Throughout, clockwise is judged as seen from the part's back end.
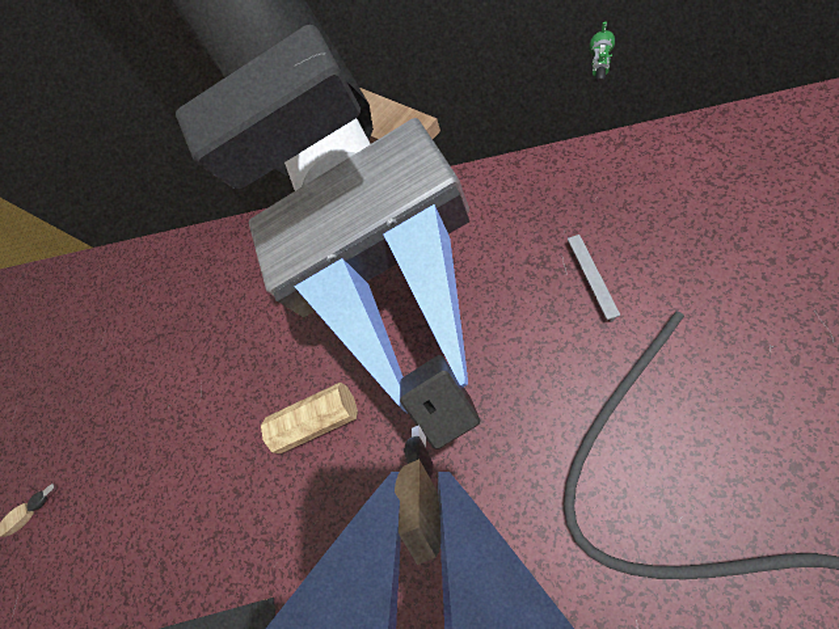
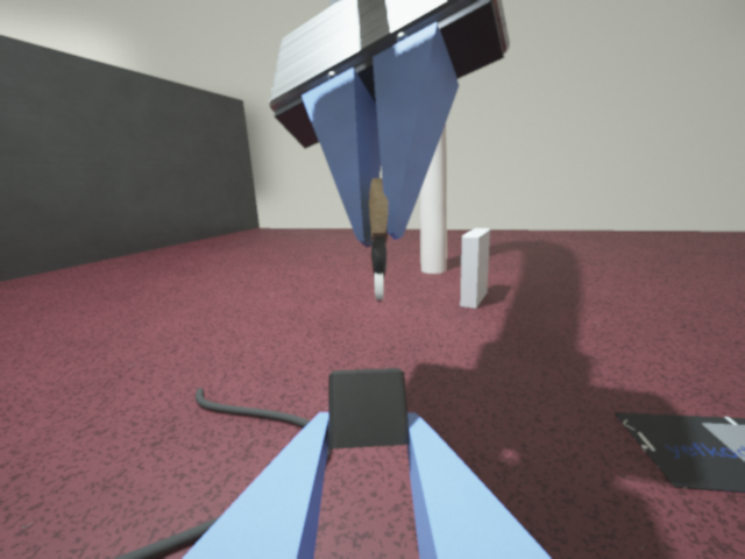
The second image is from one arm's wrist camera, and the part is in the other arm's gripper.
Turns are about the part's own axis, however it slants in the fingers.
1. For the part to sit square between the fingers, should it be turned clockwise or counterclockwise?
Clockwise

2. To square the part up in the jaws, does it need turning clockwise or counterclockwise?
Clockwise

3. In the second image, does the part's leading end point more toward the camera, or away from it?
Toward
